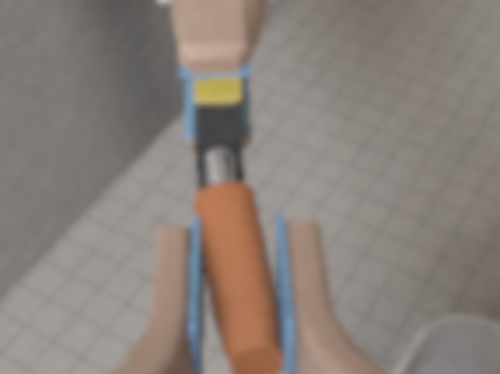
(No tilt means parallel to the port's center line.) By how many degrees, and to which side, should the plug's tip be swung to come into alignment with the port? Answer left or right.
8 degrees, right

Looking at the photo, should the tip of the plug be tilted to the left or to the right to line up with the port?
To the right.

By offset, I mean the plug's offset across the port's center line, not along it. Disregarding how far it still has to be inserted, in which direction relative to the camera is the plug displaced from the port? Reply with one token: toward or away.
toward

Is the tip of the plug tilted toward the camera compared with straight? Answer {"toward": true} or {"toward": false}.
{"toward": true}
